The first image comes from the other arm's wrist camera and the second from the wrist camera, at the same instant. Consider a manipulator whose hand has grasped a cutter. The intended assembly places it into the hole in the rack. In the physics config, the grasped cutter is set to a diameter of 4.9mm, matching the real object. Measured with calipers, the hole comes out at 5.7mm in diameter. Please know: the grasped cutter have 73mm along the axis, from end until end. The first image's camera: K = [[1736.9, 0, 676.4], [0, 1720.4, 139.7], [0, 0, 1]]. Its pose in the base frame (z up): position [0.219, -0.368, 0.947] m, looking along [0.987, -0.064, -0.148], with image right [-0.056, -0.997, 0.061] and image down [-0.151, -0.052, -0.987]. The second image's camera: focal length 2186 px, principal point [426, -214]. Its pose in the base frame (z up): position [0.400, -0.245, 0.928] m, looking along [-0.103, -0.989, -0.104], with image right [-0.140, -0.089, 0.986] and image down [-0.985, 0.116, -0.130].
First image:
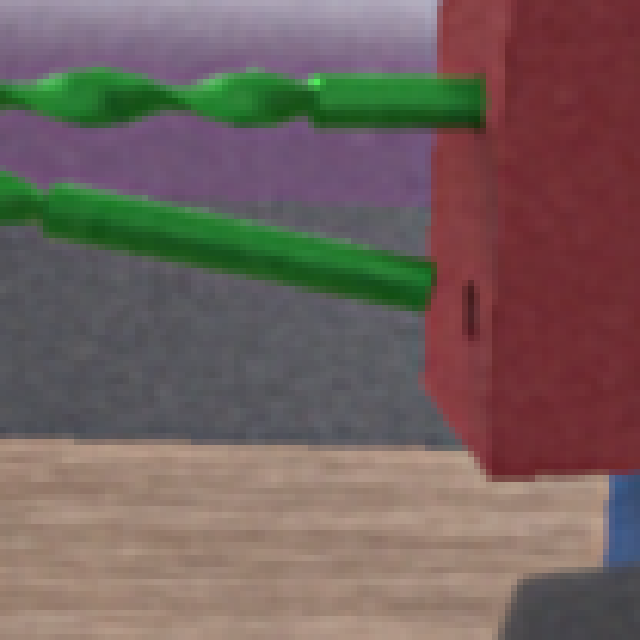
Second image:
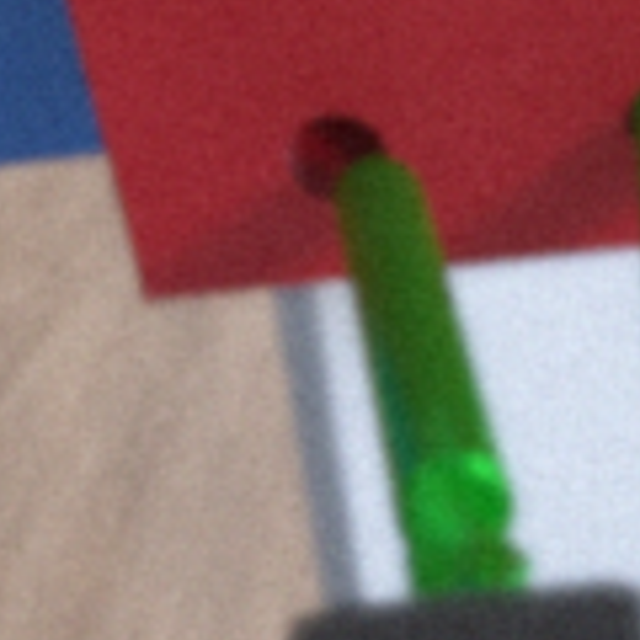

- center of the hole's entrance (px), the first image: [470, 312]
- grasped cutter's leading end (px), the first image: [432, 288]
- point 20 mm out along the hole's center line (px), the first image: [237, 318]
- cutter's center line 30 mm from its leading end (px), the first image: [79, 215]
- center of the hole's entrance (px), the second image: [338, 159]
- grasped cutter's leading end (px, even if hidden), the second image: [378, 197]
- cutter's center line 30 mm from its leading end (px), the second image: [448, 481]
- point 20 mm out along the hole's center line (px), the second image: [302, 396]
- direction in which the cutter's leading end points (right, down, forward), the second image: [-0.11, -0.19, 0.97]
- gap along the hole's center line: 3.5 mm
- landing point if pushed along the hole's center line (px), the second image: [382, 160]
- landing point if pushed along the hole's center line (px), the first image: [472, 287]
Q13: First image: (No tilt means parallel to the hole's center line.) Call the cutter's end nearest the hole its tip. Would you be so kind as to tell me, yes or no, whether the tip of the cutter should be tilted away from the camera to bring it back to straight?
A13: Yes
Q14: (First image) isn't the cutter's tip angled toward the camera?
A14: yes
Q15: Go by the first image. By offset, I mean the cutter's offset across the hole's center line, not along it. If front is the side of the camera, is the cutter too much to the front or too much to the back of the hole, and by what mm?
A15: Too much to the front, 1.0 mm.
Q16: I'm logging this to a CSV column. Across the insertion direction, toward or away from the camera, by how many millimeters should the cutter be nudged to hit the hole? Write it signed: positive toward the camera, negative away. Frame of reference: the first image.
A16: -1.0
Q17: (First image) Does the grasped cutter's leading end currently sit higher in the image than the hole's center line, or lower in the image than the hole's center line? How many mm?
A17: higher, 2.2 mm
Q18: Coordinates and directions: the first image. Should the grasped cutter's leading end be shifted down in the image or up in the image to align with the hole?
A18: down
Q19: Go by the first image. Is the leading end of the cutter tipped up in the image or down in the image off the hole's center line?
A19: down
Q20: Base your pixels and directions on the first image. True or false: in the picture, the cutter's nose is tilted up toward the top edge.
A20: False
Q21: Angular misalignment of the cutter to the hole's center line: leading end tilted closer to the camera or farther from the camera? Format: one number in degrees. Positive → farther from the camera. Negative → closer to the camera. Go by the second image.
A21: +13
